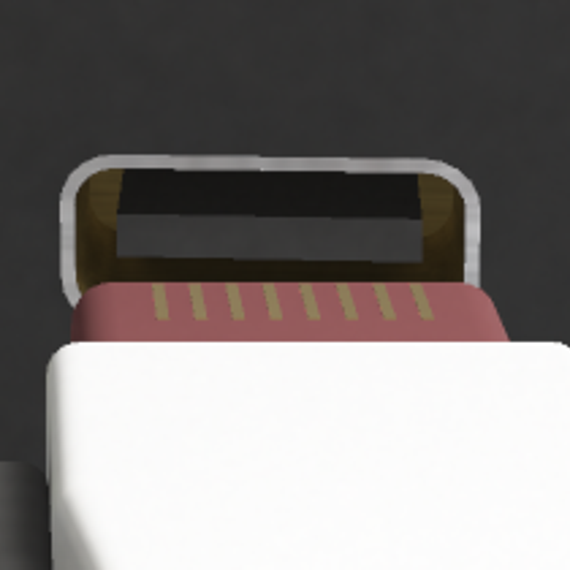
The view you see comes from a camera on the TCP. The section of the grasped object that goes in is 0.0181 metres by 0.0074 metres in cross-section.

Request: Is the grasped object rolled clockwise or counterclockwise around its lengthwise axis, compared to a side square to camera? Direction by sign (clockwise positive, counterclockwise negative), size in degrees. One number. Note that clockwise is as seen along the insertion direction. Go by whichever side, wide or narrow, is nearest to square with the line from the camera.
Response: 14
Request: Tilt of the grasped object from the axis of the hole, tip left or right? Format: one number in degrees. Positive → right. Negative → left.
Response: -6
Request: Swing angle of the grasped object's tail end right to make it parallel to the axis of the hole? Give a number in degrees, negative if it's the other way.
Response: -6
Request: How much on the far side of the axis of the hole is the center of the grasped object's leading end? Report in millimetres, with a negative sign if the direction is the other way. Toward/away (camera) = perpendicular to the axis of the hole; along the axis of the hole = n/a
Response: -0.5
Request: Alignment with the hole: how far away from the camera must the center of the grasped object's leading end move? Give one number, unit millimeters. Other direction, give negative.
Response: 0.5
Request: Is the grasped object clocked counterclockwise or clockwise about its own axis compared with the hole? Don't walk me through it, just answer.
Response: clockwise
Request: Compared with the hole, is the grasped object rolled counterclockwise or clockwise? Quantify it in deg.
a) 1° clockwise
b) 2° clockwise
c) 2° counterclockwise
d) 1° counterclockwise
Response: b
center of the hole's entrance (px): (268,244)
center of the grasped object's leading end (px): (282,358)
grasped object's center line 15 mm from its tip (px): (325,537)
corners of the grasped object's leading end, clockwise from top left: (71,279), (498,279), (488,435), (69,435)
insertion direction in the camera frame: [0.11, -0.30, 0.95]
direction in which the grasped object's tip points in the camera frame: [0.00, -0.29, 0.96]
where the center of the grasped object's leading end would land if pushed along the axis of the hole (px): (283,235)
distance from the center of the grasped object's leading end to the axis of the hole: 0.9 mm
